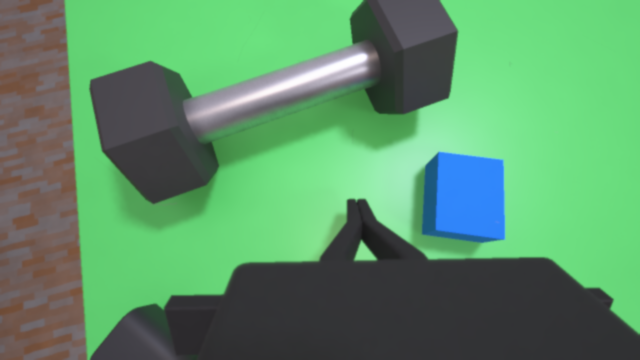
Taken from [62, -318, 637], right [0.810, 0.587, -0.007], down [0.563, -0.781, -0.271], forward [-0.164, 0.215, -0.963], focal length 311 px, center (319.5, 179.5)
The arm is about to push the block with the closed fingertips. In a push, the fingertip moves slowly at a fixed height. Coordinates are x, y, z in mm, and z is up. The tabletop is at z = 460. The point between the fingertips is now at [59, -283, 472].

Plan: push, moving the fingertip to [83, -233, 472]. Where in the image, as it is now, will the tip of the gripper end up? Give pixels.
[441, 162]

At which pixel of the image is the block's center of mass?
[461, 198]

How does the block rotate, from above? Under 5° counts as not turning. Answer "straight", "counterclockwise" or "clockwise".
clockwise
